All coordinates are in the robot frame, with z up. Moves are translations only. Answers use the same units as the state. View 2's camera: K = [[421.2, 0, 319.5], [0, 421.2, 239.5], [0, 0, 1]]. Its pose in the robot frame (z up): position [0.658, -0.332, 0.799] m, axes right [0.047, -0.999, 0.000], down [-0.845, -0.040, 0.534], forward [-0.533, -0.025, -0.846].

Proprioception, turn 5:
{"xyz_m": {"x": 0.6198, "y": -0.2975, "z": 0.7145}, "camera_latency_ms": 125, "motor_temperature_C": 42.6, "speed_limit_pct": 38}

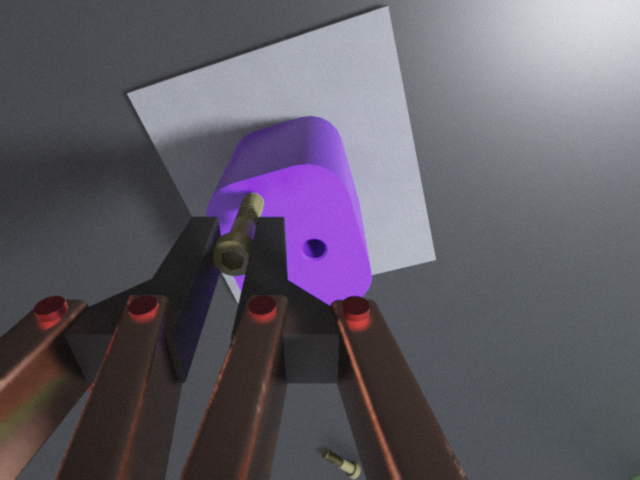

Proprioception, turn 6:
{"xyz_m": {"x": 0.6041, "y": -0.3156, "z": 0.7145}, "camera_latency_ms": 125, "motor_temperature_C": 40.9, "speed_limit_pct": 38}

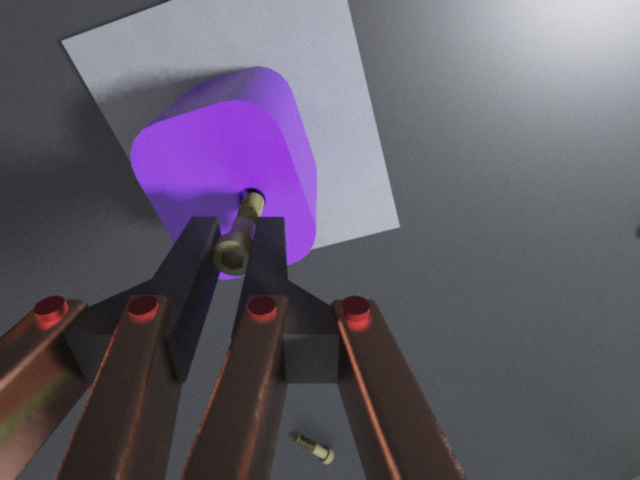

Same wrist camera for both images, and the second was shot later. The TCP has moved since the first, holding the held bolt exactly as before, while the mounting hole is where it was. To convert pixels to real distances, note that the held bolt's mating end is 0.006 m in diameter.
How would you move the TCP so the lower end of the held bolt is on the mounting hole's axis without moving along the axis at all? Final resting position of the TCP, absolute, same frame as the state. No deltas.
{"x": 0.6038, "y": -0.3146, "z": 0.7145}

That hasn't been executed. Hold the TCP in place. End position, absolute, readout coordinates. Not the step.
{"x": 0.6041, "y": -0.3156, "z": 0.7145}
